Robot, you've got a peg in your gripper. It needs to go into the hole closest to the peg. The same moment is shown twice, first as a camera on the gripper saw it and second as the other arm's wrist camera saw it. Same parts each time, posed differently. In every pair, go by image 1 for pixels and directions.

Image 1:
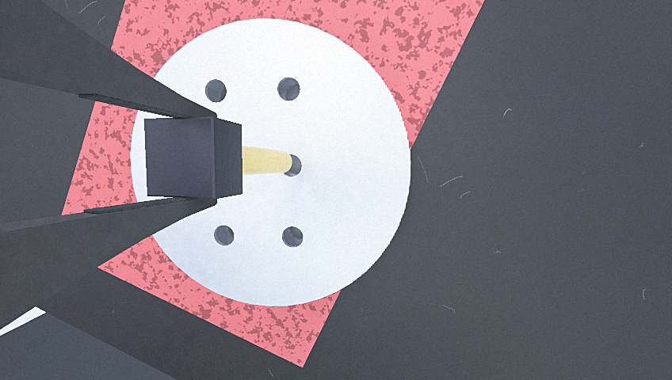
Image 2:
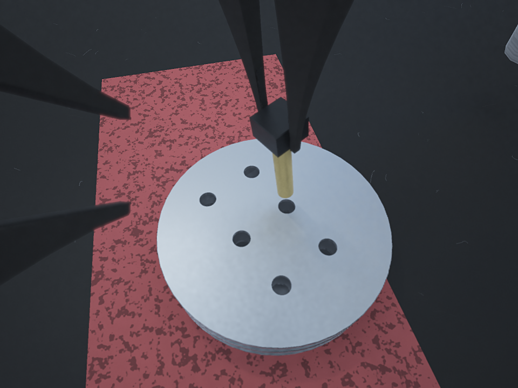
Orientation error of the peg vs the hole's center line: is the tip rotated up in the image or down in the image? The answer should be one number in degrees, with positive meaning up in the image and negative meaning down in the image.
-3
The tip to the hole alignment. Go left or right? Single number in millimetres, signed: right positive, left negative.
0.2
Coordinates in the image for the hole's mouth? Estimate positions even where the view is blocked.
[290, 165]
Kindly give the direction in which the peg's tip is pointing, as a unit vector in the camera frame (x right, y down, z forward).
[0.21, -0.08, 0.97]
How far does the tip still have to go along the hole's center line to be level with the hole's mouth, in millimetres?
15.8 mm

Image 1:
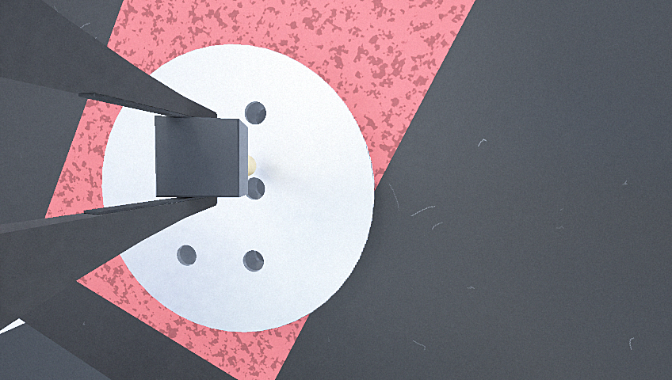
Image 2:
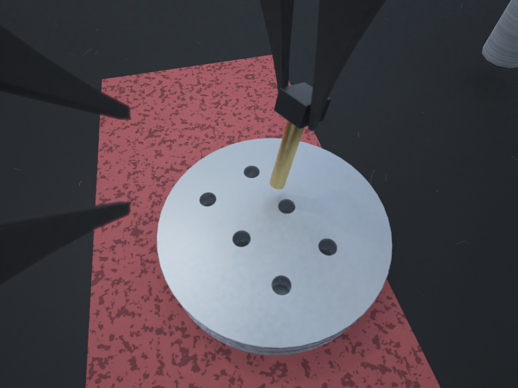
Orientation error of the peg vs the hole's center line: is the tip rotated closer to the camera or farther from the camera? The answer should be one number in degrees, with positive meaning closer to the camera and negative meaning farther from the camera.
-16
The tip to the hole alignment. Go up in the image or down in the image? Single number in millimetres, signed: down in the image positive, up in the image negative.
13.3
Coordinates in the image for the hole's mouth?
[254, 188]
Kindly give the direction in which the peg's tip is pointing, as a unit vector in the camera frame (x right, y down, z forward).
[-0.13, -0.05, 0.99]
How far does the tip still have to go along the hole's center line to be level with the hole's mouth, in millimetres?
12.6 mm
